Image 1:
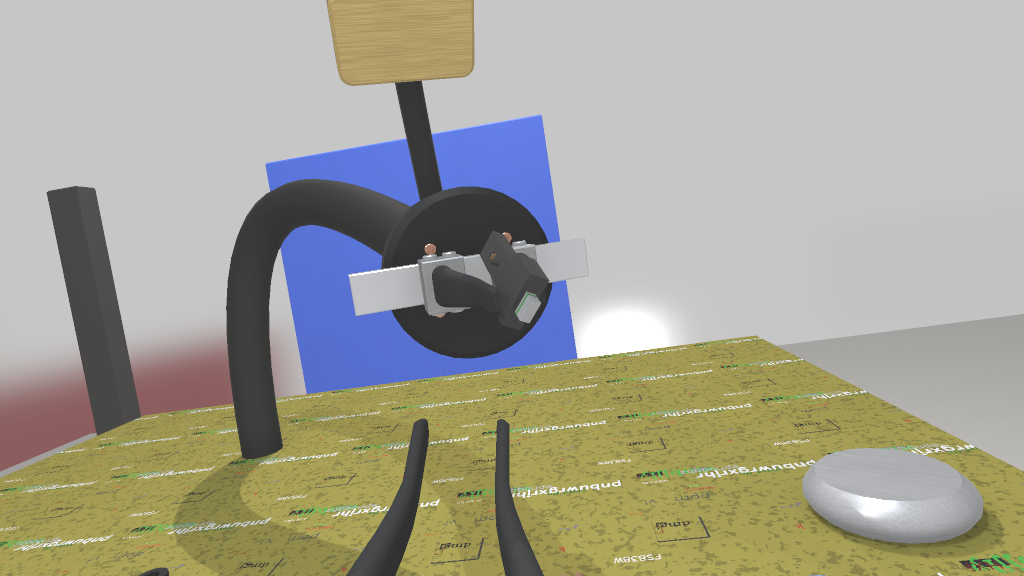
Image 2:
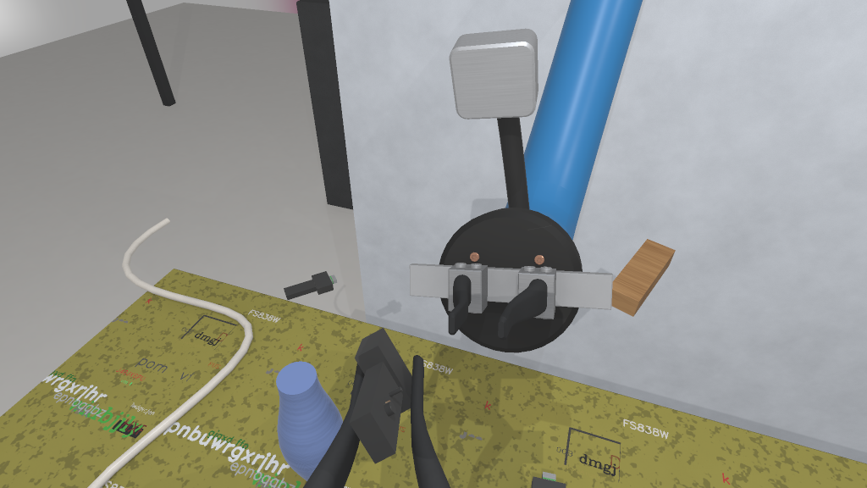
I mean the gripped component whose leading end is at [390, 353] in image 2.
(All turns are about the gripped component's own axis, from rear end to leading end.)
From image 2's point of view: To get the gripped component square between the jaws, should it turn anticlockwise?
No
